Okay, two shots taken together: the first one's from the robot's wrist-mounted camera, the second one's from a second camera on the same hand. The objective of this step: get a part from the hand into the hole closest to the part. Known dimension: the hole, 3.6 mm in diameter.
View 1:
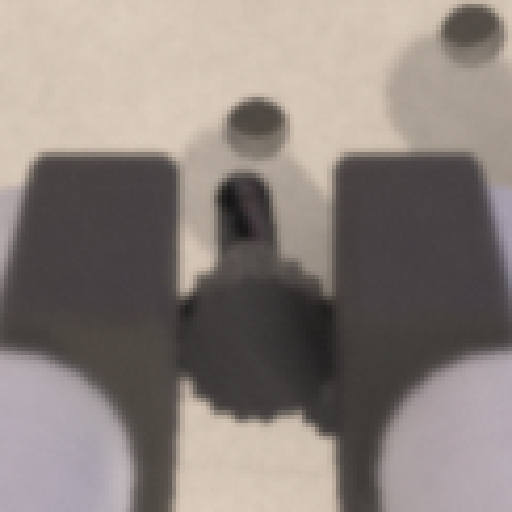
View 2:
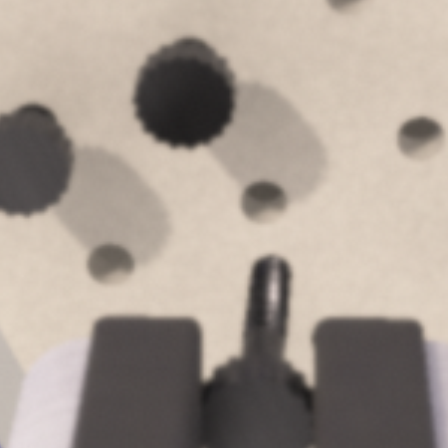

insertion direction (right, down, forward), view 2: [0.02, -0.28, 0.96]
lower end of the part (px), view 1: (243, 196)
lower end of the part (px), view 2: (271, 272)
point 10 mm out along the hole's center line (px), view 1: (257, 201)
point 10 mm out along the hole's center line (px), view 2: (261, 275)
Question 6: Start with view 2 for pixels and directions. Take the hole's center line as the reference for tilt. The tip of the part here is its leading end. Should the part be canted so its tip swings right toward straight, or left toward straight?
Left
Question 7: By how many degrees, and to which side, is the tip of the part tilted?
2° to the right
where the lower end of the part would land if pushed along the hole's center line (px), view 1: (244, 128)
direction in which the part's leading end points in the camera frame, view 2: [0.06, -0.28, 0.96]
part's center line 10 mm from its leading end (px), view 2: (262, 356)
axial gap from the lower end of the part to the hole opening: 9.5 mm
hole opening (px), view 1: (256, 129)
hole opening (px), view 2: (263, 202)
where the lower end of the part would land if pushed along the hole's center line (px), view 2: (273, 203)
